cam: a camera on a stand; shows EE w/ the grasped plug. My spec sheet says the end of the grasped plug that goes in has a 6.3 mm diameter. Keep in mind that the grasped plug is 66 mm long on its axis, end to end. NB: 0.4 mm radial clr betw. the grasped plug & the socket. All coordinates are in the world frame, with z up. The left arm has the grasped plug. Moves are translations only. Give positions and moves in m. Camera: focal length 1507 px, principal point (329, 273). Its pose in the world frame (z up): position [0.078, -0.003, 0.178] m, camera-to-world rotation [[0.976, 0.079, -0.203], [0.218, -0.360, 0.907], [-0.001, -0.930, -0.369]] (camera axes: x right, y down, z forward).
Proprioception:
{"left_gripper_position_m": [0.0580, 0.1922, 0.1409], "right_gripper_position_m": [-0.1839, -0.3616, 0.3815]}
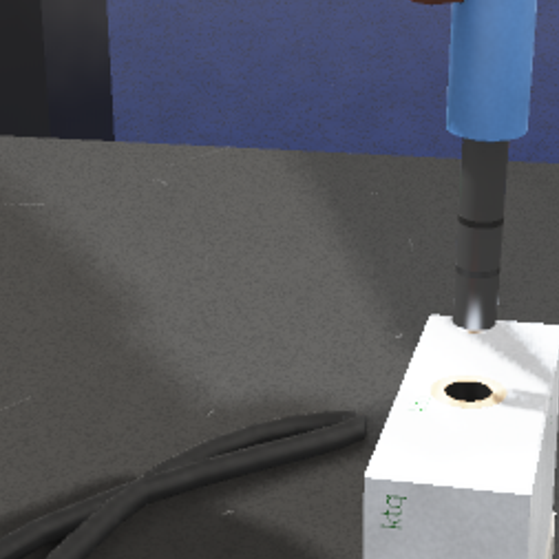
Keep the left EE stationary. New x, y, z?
[0.0580, 0.1922, 0.1409]

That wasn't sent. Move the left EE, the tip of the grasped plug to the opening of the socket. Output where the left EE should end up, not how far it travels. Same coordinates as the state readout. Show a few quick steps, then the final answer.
Now at [0.0580, 0.1922, 0.1409]
Move by [-0.0005, 0.0003, -0.0104]
x: 0.0580 - 0.0005 = 0.0575
y: 0.1922 + 0.0003 = 0.1925
z: 0.1409 - 0.0104 = 0.1305
So: [0.0575, 0.1925, 0.1305]
